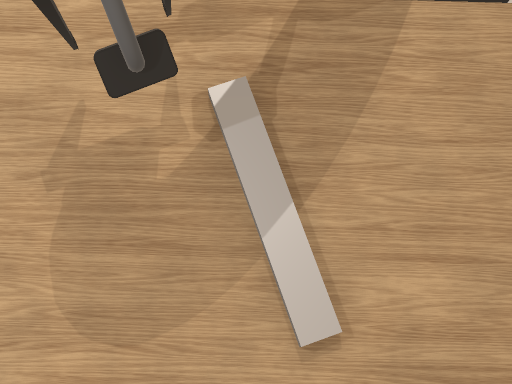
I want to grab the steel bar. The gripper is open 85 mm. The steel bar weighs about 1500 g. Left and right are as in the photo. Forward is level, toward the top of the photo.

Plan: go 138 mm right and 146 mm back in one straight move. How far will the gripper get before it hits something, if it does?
All the way
